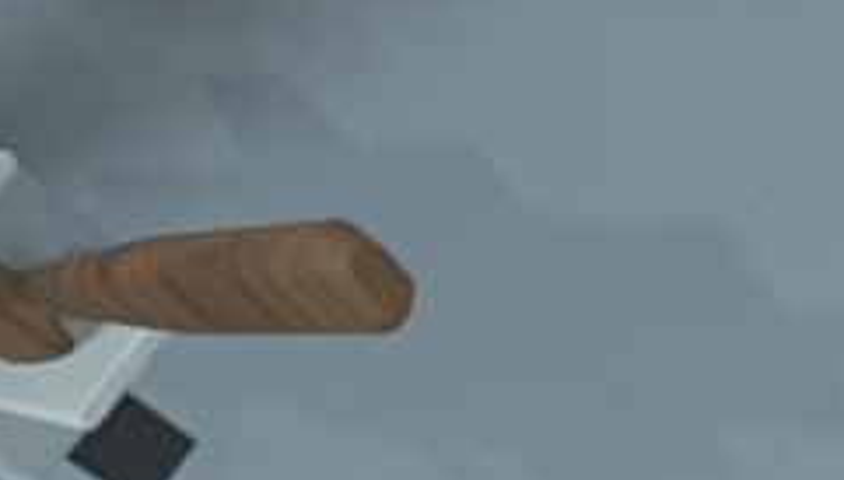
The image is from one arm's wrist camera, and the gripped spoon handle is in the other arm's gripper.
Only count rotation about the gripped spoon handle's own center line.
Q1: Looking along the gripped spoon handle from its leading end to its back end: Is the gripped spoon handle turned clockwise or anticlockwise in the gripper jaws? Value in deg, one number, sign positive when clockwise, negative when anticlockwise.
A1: 4
